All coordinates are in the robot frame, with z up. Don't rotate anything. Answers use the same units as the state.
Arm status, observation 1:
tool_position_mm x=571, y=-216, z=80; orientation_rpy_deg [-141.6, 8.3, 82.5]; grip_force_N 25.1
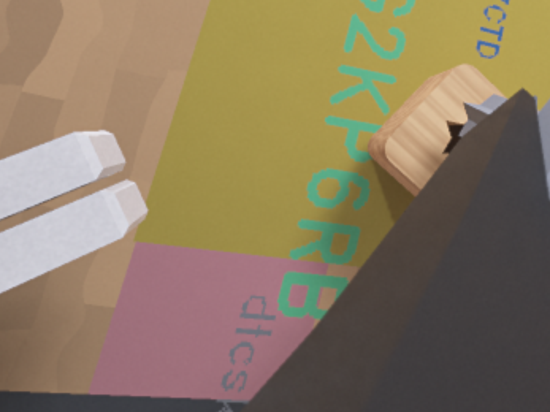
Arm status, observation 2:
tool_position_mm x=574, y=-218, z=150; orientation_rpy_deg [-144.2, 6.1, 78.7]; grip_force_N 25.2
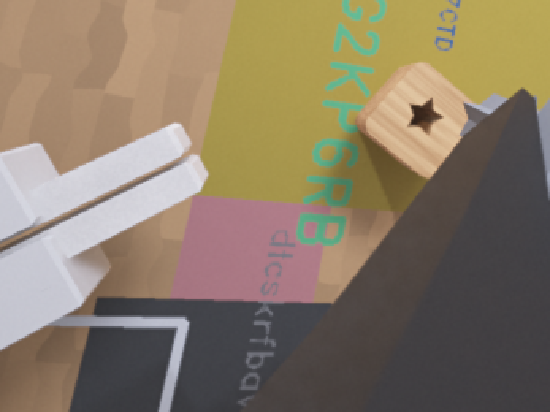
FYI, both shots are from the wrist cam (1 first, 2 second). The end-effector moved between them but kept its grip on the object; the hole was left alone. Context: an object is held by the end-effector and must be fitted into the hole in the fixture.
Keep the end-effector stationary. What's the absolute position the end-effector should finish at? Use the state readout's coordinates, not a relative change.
x=574, y=-218, z=150

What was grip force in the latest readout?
25.2 N

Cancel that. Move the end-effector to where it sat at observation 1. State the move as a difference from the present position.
x=-3, y=2, z=-70
